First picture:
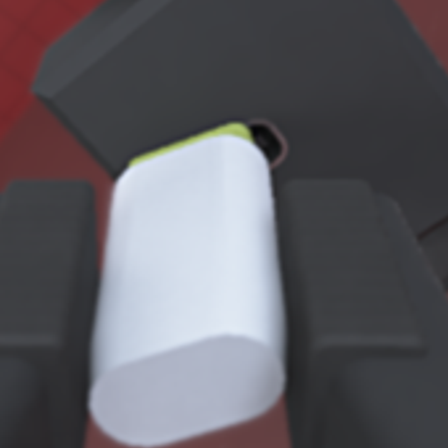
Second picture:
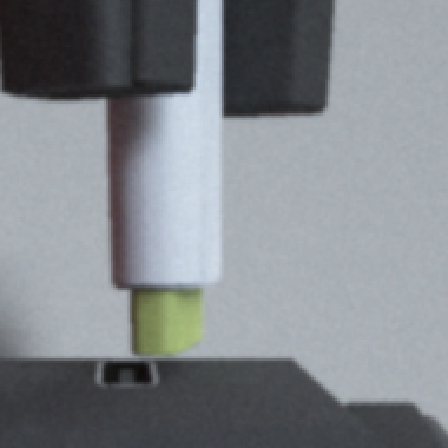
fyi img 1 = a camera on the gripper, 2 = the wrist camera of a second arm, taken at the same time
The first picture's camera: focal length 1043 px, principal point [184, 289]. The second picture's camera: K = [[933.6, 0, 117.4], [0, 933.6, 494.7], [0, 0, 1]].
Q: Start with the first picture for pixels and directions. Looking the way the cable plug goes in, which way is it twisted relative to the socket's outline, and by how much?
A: Clockwise, 17°
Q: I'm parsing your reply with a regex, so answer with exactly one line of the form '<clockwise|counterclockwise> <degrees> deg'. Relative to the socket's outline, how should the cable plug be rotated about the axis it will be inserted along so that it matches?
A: counterclockwise 17 deg
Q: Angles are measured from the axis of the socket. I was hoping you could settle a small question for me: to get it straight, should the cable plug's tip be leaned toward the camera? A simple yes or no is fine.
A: No
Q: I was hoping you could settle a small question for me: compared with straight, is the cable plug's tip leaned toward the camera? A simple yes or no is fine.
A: Yes
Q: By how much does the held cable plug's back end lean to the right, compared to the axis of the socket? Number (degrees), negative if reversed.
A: -1
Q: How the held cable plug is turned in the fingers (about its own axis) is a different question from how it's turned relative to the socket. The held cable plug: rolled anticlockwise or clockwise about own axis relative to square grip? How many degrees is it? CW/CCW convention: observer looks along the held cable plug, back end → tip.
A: 22° anticlockwise
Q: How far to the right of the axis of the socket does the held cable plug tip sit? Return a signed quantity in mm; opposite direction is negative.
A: -4
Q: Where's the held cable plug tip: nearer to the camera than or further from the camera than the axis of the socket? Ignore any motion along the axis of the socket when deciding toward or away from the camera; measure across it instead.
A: Nearer
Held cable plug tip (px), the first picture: [191, 159]
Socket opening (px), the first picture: [223, 171]
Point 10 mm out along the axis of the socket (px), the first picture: [226, 210]
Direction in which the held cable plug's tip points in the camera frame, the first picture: [0.02, -0.55, 0.84]
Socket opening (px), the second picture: [126, 372]
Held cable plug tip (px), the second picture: [168, 347]
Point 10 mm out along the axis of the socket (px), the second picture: [127, 274]
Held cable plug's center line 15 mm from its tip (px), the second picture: [166, 198]
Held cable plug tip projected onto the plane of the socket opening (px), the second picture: [167, 370]
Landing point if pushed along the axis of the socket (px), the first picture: [191, 150]
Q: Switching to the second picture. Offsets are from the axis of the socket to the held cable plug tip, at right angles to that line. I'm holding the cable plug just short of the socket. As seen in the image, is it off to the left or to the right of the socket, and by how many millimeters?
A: To the right, 4 mm
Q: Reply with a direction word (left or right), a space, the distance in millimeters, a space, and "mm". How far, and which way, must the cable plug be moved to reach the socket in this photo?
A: left 4 mm
